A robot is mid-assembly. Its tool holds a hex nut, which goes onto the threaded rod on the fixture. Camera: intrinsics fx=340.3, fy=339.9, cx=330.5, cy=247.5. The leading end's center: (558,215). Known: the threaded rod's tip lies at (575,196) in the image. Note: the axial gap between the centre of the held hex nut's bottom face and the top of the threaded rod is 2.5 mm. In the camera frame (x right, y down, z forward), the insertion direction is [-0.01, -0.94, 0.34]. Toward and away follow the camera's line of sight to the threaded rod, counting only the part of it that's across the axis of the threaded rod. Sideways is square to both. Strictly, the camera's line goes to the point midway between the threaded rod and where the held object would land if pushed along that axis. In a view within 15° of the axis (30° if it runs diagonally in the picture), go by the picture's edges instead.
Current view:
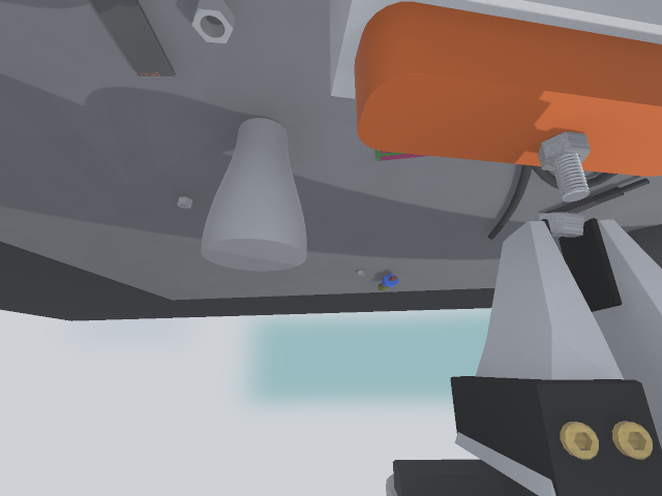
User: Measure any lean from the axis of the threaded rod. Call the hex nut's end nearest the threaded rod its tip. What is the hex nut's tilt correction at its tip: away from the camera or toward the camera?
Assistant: The tip needs 11° away from the camera.
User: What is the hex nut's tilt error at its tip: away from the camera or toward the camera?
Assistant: The tip is off by 11° toward the camera.
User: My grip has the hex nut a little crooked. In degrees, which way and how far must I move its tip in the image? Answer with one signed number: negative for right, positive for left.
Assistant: 16°
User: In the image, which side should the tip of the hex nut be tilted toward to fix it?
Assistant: Left
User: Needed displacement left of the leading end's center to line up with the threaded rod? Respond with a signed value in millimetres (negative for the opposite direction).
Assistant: -4.4
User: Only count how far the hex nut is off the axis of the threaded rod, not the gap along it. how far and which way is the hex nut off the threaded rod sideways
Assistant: 4.4 mm left
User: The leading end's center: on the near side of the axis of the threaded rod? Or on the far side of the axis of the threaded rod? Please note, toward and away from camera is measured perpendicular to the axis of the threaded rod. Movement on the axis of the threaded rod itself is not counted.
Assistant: Far side
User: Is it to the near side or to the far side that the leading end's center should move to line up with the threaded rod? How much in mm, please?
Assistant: 3.2 mm to the near side
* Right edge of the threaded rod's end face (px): (590,193)
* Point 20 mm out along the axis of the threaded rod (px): (598,275)
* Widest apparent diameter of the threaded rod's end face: 29 px
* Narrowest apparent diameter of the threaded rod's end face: 9 px
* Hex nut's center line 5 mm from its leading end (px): (557,234)
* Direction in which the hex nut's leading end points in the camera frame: [0.09, -1.00, 0.02]
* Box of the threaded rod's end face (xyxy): [561, 190, 589, 202]
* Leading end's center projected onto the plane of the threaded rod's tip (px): (556,206)
